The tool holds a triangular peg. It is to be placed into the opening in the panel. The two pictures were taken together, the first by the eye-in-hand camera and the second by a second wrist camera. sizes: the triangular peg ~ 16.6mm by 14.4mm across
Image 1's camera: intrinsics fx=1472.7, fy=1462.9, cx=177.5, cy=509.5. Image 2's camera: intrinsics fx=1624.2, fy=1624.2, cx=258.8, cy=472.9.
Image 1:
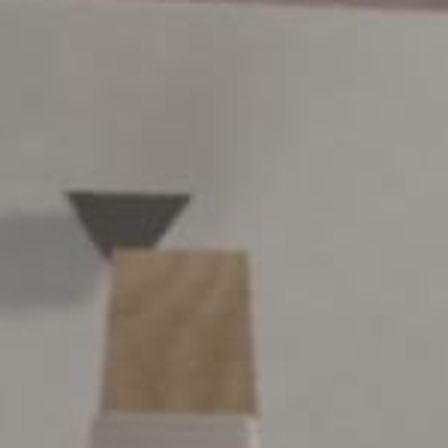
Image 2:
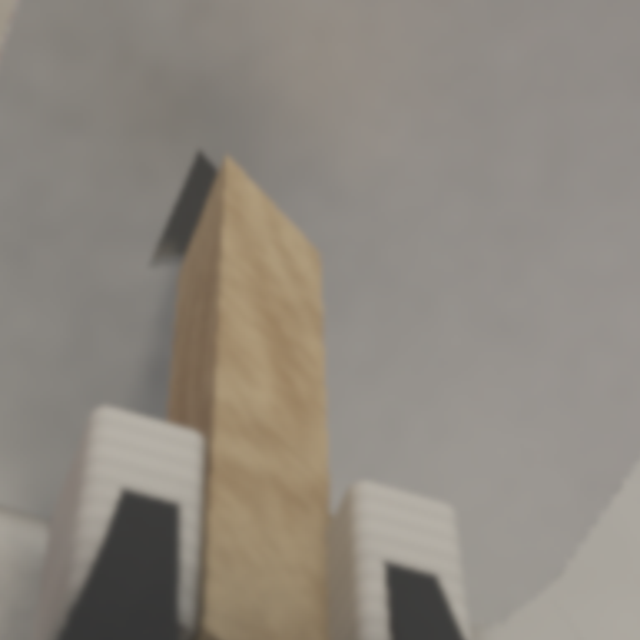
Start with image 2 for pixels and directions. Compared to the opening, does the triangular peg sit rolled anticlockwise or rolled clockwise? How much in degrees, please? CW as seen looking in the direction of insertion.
Anticlockwise, 3°
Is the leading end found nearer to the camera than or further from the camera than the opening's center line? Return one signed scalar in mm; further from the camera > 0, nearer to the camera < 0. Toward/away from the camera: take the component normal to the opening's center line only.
-6
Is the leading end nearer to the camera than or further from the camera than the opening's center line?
Nearer
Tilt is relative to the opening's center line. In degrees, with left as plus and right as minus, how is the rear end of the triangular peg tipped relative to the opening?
+3°
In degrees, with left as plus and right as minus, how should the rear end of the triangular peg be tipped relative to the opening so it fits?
-3°
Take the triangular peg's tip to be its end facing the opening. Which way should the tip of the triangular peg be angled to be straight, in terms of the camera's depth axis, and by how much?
Away from the camera, 2°
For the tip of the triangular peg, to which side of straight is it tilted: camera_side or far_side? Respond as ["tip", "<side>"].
["tip", "camera_side"]
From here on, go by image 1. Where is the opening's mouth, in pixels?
(125, 226)
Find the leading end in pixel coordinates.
(179, 283)
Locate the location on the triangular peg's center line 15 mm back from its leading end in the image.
(178, 350)
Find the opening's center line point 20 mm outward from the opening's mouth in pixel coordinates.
(128, 313)
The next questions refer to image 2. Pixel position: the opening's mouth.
(211, 222)
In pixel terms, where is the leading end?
(241, 228)
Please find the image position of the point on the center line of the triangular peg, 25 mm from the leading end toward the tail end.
(237, 358)
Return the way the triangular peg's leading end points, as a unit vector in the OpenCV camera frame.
[0.01, -0.65, 0.76]
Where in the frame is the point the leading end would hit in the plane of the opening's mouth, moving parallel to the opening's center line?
(239, 180)
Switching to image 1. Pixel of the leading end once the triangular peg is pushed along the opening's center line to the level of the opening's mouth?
(175, 234)
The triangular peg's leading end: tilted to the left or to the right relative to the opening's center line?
Right
